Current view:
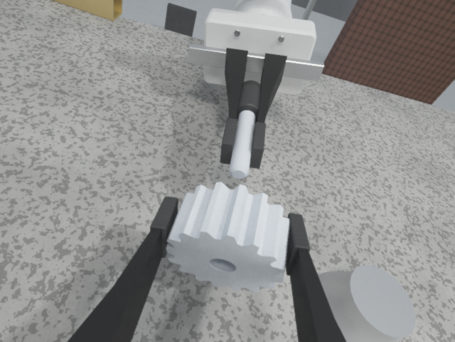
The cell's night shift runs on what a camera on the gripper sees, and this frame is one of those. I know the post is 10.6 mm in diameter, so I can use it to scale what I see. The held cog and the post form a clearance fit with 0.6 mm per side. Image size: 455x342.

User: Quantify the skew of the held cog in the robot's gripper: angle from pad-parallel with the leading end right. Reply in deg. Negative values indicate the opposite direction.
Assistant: 6
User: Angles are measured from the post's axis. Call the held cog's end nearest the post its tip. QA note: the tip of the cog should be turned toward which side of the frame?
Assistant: Left
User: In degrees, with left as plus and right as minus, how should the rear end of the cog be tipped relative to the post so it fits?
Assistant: -5°
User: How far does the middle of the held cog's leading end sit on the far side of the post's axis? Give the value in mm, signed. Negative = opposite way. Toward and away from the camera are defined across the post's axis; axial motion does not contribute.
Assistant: 1.6
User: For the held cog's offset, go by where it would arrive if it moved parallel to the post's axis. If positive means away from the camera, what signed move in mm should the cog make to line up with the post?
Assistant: -1.6 mm
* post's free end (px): [238, 174]
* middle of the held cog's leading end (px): [234, 218]
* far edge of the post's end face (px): [237, 178]
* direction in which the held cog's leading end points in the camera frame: [0.22, -0.72, 0.66]
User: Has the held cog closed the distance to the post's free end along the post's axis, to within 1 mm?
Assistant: no
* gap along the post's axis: 26.3 mm
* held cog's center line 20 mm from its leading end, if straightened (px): [228, 257]
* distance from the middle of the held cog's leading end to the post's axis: 1.9 mm
